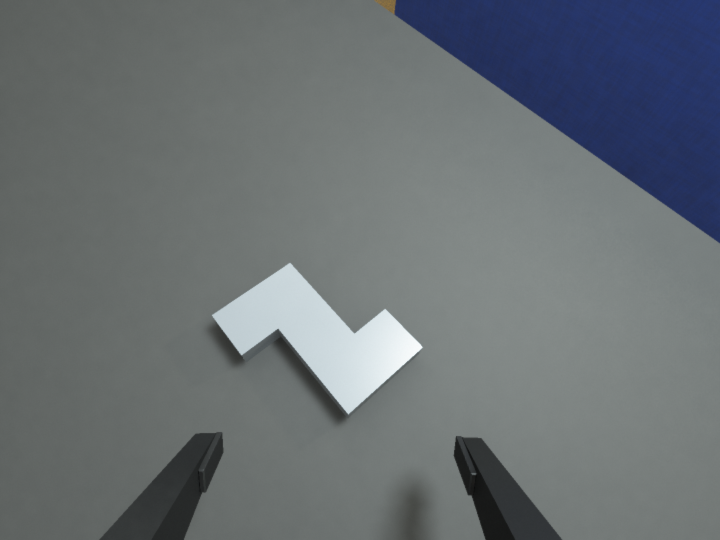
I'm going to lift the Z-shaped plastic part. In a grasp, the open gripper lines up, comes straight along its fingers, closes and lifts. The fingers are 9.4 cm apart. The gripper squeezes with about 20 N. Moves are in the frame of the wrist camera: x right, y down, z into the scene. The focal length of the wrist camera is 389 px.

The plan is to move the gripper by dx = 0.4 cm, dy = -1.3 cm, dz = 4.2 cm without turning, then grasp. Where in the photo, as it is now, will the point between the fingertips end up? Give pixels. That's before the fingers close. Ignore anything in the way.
[352, 382]

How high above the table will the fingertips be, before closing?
1.1 cm

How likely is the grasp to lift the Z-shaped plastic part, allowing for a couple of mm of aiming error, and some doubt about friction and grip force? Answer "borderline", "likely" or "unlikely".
unlikely
